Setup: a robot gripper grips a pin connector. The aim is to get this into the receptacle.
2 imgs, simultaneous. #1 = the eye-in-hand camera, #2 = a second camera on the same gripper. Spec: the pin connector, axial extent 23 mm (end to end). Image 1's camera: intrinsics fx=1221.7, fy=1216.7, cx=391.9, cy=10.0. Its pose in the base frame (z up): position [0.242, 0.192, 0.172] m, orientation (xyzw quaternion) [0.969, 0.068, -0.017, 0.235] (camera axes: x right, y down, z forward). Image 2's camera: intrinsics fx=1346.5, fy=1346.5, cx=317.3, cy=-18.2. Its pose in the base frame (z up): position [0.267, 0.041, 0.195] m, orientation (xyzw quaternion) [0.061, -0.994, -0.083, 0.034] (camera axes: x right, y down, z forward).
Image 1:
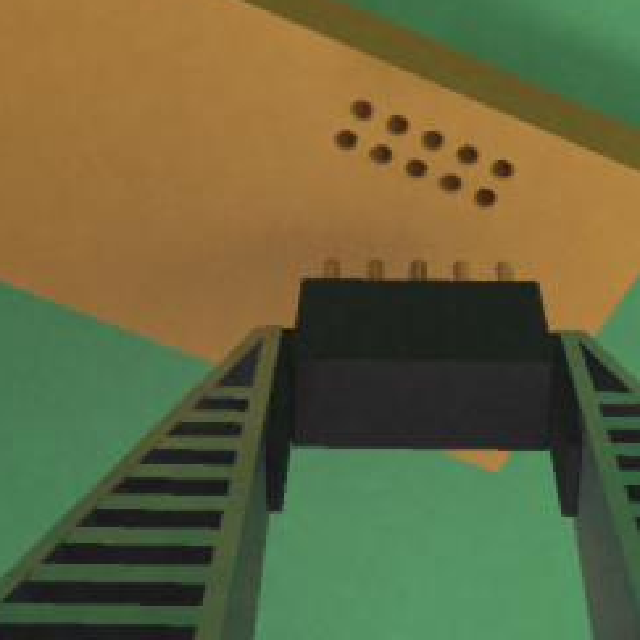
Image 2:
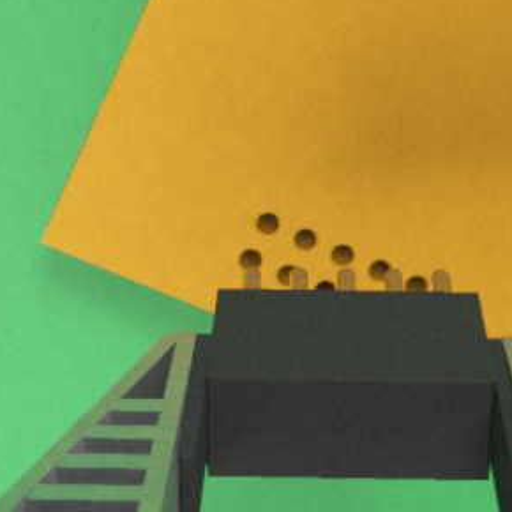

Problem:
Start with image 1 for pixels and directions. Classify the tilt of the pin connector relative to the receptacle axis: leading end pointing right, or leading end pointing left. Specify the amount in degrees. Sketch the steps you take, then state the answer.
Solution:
Leading end at (417,285)
20 mm back along its center line: (420,387)
If it were straight, that would be at (408,410)
The difference has a component of 10.2 px right
At about 9.62 px/mm, that's 10.2 / 9.62 = 1.1 mm
Its rear end leans asin(1.1 / 20) = 3° that way, so its leading end points left
Answer: Left, 3 degrees
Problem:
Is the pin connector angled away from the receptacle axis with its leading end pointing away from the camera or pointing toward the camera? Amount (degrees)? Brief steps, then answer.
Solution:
If it were straight, the pin connector would be seen about 40° from end-on
It's seen about 31° from end-on
Its rear end leans 40 - 31 = 9° toward the camera, so its leading end points away from the camera
Answer: Away, 9 degrees
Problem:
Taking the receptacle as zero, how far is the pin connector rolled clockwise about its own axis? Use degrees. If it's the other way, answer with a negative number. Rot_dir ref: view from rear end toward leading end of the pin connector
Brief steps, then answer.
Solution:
Across its leading end, its midline runs from (324,284) to (511,287)
Matched to the receptacle, that would run from (332,250) to (501,319)
So it's rolled about 24° counterclockwise
Answer: -24
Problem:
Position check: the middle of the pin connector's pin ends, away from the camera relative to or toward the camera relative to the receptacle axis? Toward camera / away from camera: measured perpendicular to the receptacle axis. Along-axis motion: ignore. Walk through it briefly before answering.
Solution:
Image 1: leading end at (417,285), receptacle at (424,155)
Image 2: leading end at (345,296), receptacle at (334,274)
Let g be the gap along the axis, d the offset away from image 1's camera, and s the offset to the right in image 1
s ≈ 0.4 mm
In image 1 it looks 15.5 mm out along the axis: 0.56 g + 0.83 d = 15.5
In image 2 it looks 2.5 mm out along the axis: 0.38 g - 0.9 d - 0.2 s = 2.5
Solving: g = 19.6 mm, d = 5.4 mm
Answer: Away
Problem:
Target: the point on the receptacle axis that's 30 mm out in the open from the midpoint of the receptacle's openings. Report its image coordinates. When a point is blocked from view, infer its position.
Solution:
(412,307)
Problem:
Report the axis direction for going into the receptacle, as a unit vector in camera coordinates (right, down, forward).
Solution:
[0.07, -0.45, 0.89]
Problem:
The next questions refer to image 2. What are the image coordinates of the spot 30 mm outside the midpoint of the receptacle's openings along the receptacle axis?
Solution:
(354,387)
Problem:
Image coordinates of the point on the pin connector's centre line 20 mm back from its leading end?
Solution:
(348,410)
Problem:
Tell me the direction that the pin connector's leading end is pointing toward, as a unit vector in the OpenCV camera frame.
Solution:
[0.00, -0.31, 0.95]
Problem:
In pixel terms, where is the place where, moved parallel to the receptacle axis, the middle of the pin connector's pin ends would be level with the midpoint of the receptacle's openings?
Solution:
(333,232)
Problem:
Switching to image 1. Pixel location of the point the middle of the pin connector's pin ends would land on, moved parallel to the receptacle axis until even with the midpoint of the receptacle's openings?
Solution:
(424,189)
